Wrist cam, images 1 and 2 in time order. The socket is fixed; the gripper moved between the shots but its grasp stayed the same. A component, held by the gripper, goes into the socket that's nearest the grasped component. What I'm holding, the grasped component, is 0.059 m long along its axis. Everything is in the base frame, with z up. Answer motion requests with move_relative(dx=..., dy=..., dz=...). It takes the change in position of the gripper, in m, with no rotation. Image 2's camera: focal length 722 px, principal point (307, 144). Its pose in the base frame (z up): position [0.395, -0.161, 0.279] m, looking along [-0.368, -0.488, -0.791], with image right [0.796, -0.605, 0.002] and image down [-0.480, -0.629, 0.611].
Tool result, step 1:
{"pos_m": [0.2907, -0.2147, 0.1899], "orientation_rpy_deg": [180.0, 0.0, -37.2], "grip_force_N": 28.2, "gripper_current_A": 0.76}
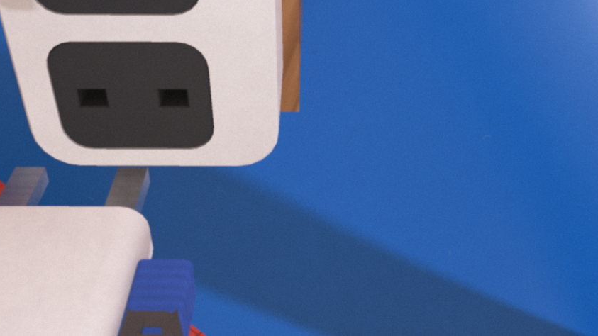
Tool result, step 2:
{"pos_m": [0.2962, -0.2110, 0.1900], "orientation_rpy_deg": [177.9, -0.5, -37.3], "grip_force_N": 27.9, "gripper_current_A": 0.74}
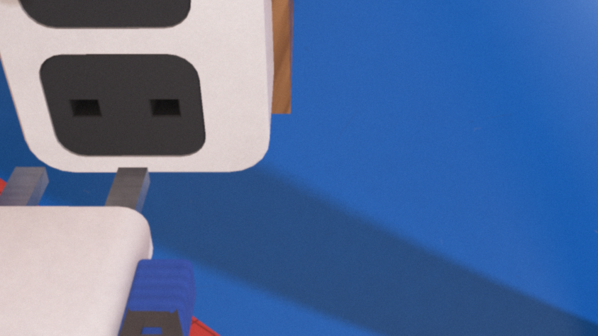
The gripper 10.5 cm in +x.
move_relative(dx=0.1050, dy=0.0000, dz=0.0000)

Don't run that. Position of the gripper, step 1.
[0.2907, -0.2147, 0.1899]
